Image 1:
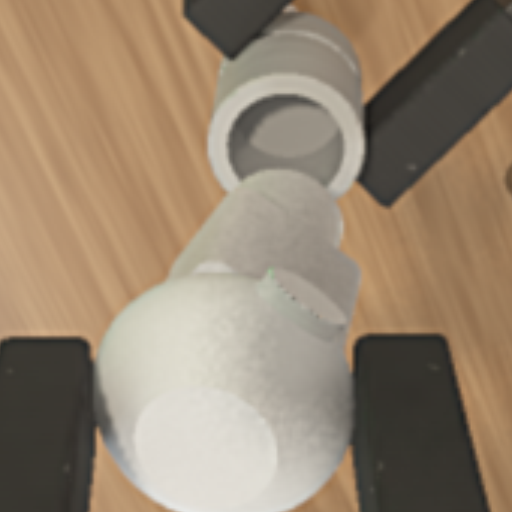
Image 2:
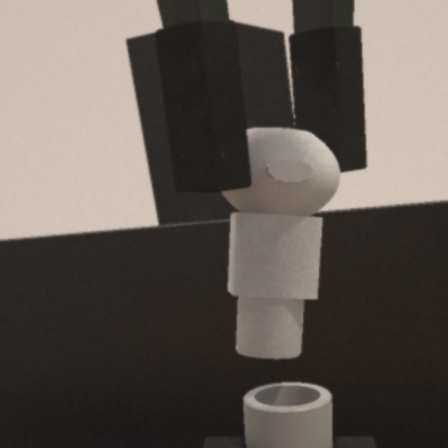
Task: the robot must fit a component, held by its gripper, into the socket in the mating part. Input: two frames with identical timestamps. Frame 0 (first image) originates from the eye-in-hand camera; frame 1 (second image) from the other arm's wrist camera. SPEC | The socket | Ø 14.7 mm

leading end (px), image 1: (284,220)
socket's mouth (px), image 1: (285,148)
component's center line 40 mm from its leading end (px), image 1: (219,406)
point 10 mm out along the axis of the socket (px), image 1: (283,183)
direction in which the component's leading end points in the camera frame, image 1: [0.20, -0.43, 0.88]
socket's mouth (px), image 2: (287,395)
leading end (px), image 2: (268,353)
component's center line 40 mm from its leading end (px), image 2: (278,167)
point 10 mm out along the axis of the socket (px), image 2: (285,351)
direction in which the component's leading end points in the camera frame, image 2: [-0.06, 0.98, 0.19]
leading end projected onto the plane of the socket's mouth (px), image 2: (269,390)
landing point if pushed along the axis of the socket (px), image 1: (286,188)

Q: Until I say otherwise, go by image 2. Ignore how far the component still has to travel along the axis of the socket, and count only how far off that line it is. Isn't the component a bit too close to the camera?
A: No

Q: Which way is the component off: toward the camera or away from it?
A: Away from the camera, 4 mm.

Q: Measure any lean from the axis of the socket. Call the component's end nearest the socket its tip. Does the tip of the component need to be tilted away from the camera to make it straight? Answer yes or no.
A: yes

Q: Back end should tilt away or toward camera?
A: toward

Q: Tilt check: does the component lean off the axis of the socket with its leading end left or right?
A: left

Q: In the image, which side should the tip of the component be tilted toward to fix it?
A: Right

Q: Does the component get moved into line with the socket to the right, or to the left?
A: right

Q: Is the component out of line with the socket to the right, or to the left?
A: left
